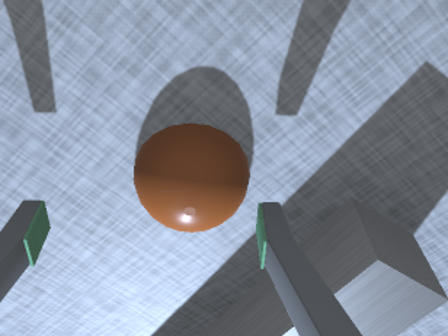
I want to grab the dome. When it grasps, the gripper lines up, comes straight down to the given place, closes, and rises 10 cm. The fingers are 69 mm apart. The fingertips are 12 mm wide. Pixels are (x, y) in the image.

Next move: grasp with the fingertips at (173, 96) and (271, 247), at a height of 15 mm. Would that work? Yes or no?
No
